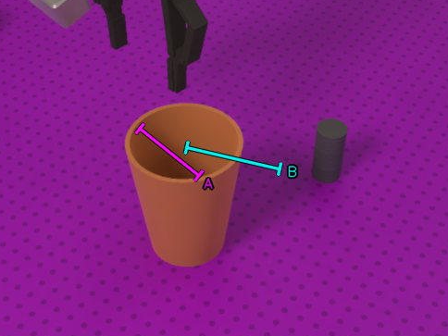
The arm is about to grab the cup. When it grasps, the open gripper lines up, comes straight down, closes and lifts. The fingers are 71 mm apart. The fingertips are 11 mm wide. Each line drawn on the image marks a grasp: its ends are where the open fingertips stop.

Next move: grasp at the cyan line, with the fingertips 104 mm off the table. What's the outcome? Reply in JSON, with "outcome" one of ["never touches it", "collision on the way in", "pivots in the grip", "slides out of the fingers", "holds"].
{"outcome": "holds"}
